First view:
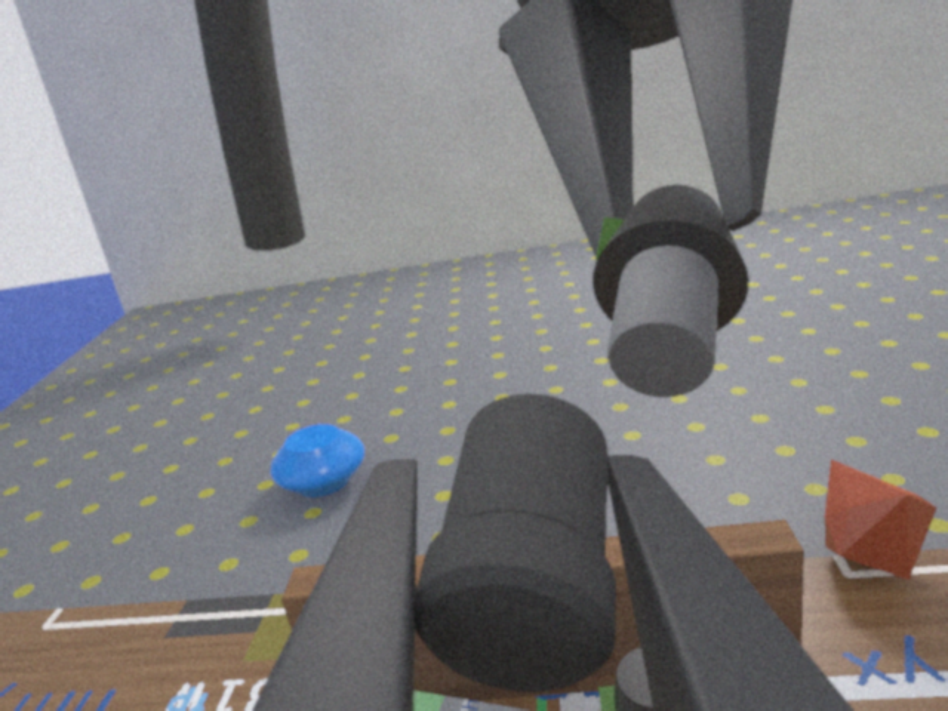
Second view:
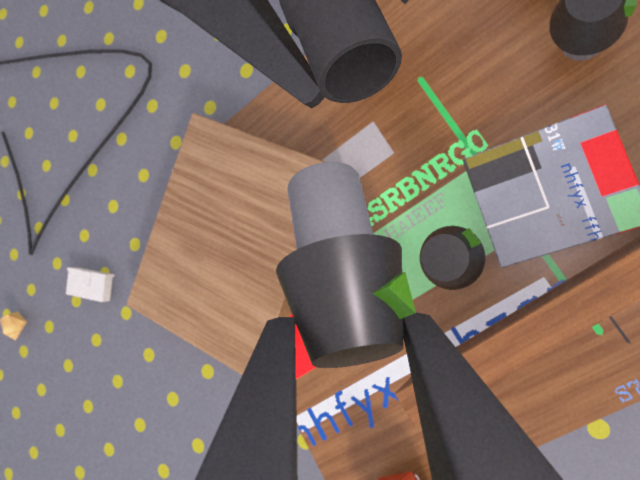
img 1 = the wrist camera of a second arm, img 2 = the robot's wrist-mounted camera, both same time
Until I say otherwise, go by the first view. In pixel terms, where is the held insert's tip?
(659, 361)
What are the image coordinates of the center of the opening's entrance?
(535, 447)
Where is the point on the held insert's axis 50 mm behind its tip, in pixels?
(674, 227)
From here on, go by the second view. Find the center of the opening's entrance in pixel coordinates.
(360, 73)
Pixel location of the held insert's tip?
(323, 182)
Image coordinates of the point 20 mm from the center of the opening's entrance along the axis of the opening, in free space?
(385, 126)
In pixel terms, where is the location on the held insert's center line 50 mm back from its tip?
(357, 353)
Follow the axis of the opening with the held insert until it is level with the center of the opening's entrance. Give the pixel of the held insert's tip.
(298, 115)
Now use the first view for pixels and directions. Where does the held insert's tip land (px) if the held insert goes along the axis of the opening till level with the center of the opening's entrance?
(665, 447)
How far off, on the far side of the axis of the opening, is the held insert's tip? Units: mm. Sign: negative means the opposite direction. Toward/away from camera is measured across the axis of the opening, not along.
-1.7
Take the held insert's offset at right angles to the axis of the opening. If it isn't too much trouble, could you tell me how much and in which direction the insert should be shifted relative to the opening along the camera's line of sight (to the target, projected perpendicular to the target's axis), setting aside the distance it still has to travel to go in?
1.7 mm away from the camera
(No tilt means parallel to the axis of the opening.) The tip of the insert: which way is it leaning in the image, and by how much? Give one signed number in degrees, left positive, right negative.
6°
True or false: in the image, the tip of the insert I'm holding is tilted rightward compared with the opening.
False
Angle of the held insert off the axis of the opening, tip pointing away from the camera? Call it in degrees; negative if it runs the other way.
6
